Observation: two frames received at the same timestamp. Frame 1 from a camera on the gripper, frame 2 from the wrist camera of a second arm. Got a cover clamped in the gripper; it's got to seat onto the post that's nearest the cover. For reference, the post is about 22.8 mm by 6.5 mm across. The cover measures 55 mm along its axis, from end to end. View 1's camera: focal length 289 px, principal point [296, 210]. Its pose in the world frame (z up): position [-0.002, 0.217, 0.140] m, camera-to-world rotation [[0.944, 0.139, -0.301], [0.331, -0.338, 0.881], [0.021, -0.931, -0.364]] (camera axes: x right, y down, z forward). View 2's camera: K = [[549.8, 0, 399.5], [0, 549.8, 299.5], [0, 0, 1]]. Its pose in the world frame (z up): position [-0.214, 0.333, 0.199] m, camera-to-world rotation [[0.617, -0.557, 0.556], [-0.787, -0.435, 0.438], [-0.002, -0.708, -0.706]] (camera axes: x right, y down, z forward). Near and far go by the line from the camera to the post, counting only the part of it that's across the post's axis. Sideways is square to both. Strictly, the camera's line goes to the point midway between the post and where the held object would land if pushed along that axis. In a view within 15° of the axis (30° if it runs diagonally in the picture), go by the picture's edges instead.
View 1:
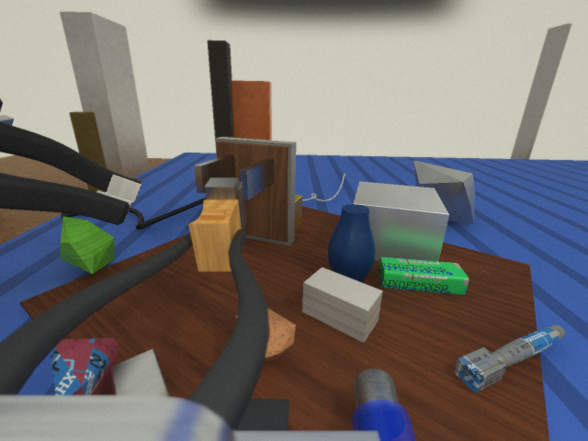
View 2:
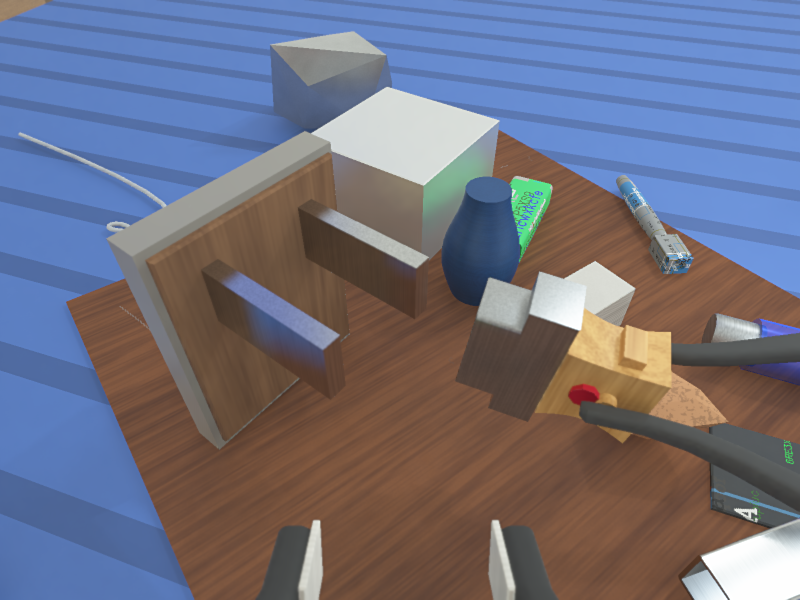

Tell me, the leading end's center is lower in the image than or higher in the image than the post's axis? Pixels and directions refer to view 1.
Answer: Lower
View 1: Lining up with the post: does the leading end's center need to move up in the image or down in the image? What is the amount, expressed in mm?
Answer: 7.4 mm up
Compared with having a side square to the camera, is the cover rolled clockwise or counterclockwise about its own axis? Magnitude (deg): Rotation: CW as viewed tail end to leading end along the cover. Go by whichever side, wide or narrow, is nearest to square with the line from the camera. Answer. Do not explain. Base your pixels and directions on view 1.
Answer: 26 deg counterclockwise
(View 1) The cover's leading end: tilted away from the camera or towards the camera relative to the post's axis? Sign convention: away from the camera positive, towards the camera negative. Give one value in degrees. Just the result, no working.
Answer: 13
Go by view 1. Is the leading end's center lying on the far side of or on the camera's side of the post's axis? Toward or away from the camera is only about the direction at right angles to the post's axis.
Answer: Far side
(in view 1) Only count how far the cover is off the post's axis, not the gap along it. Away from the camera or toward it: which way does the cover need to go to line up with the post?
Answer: toward
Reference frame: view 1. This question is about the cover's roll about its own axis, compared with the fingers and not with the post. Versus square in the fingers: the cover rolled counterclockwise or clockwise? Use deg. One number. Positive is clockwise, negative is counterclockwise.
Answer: 0
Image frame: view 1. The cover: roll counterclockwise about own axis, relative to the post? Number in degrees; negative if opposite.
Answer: 0
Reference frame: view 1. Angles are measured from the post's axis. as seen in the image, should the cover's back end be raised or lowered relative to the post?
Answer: it should be raised.
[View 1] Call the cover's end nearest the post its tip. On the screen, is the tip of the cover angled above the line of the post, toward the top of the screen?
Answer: Yes
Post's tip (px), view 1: [243, 185]
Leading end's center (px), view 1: [232, 203]
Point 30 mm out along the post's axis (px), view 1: [221, 196]
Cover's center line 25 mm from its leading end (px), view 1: [224, 220]
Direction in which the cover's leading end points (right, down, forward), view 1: [0.00, -0.48, 0.88]
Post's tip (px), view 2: [421, 289]
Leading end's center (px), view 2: [471, 331]
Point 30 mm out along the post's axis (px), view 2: [502, 332]
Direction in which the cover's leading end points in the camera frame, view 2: [-0.94, -0.31, 0.14]
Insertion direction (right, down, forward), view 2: [-0.79, -0.43, 0.44]
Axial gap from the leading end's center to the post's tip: 19.0 mm
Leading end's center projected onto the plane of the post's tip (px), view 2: [423, 305]
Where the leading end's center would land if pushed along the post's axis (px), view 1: [245, 195]
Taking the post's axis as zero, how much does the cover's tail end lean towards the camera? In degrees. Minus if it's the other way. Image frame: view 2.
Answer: -18
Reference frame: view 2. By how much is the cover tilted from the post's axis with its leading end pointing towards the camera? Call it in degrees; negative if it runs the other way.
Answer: 18
